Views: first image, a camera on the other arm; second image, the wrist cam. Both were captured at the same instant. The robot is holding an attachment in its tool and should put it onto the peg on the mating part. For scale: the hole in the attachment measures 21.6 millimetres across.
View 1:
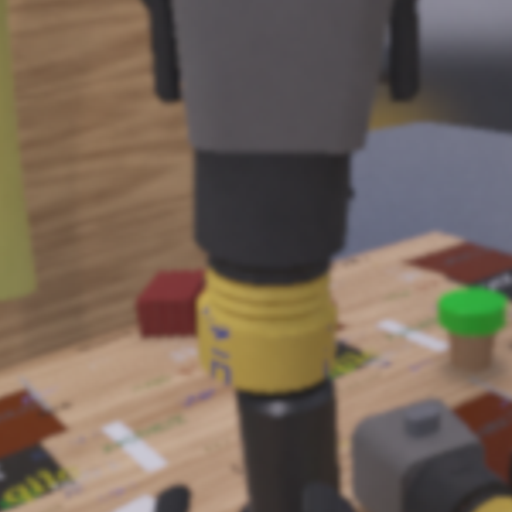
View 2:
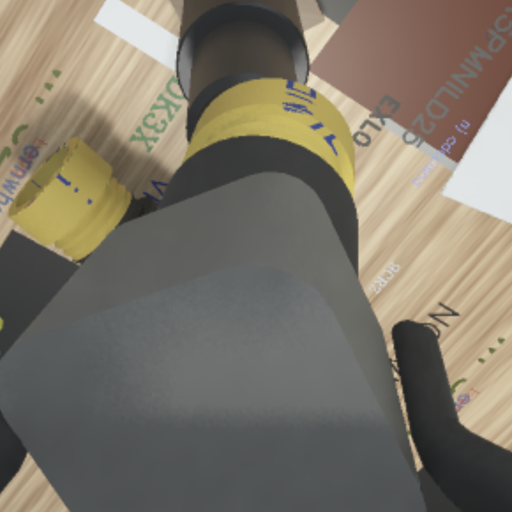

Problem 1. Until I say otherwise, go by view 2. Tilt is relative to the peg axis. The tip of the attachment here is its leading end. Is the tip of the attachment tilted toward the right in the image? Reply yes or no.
yes
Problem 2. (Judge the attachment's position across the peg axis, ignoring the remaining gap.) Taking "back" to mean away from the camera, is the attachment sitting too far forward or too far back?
too far back
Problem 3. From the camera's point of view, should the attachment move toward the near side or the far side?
Toward the near side.
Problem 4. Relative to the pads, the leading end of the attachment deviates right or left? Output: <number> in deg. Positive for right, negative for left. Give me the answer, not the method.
5
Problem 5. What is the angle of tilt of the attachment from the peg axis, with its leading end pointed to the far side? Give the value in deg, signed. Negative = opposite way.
1
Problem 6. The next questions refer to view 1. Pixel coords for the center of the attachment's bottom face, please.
(266,358)
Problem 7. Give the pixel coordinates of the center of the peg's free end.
(284,381)
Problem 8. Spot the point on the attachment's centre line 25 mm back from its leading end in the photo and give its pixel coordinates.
(269,245)
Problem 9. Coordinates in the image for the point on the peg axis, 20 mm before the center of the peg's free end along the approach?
(276,291)
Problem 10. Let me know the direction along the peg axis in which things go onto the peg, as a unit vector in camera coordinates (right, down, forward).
[0.09, 0.88, 0.46]
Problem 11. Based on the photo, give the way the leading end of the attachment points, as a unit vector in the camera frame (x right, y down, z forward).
[-0.02, 0.86, 0.51]
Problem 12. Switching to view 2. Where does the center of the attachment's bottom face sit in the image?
(272,155)
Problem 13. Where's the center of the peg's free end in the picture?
(245,133)
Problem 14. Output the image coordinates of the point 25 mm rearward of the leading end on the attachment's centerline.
(259,222)
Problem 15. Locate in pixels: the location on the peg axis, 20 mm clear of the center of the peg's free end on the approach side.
(248,183)
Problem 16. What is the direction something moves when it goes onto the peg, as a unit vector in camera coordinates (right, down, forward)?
[-0.02, -0.47, 0.88]
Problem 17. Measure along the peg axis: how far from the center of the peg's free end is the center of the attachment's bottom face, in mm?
3.9 mm
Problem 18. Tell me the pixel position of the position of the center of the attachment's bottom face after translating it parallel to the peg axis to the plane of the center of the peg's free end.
(271,146)
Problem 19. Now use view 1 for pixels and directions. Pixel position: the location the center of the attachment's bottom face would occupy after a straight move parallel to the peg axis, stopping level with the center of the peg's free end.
(268,374)
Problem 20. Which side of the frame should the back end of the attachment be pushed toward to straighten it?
Left
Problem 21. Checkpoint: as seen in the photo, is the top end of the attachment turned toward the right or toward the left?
right
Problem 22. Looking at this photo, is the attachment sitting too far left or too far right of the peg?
It's sitting too far left.
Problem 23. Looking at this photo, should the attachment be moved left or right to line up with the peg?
It should be moved right.
